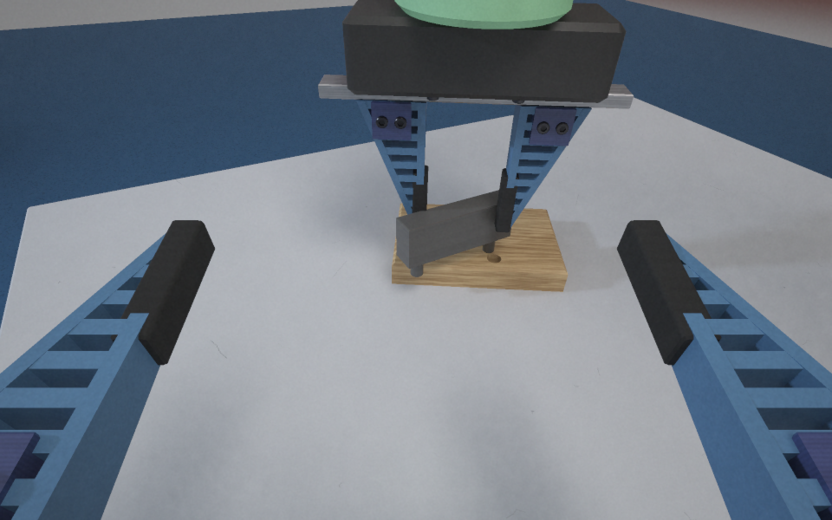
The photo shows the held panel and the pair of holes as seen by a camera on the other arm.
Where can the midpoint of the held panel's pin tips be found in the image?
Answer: [453, 261]

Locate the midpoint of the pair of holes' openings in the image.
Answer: [452, 256]

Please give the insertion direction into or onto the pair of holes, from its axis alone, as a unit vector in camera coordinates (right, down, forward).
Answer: [-0.02, 0.78, 0.62]

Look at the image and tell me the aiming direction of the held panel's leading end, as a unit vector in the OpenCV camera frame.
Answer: [-0.01, 0.81, 0.59]

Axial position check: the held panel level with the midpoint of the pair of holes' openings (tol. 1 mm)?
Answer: yes

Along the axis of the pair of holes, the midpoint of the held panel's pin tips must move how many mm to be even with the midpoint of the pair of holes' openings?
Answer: 0 mm

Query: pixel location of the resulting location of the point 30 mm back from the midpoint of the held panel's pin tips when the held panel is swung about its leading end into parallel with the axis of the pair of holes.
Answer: [458, 215]

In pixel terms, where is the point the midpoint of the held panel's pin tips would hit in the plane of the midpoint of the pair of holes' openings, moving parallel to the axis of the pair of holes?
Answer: [453, 262]

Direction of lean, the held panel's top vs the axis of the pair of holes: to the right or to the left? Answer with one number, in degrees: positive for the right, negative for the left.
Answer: -0.8

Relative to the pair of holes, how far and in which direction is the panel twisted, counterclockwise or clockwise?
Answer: It's twisted 31.6° counterclockwise.

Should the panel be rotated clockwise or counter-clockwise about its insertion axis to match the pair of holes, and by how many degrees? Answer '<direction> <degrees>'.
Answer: clockwise 31.6

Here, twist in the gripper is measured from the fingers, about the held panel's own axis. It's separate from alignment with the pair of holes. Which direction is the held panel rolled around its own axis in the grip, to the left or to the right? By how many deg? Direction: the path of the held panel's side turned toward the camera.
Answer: right, 31.6°

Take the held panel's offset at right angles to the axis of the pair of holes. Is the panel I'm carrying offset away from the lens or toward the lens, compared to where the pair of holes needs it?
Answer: It's offset toward the lens.

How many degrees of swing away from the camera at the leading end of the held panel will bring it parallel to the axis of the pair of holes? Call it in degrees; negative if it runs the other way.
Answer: 2.0

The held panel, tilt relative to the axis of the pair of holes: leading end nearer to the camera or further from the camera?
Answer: nearer

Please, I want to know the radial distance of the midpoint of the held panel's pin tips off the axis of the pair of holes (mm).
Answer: 5 mm

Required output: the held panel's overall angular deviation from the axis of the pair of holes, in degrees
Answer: 2.2°
